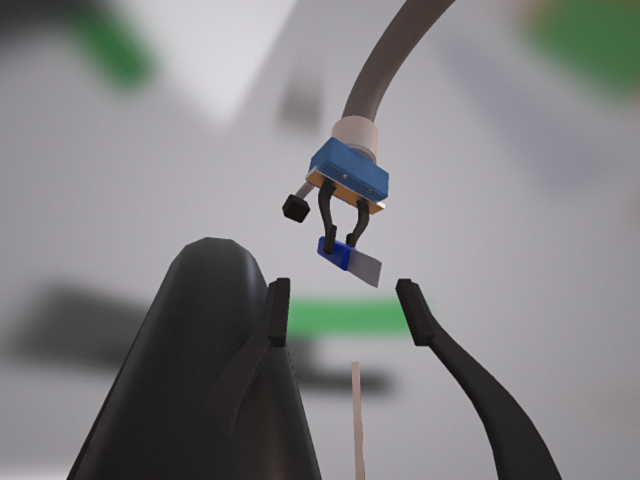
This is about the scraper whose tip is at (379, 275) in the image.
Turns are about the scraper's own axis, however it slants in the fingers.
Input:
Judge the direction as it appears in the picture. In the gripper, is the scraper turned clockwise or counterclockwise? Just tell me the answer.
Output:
counterclockwise
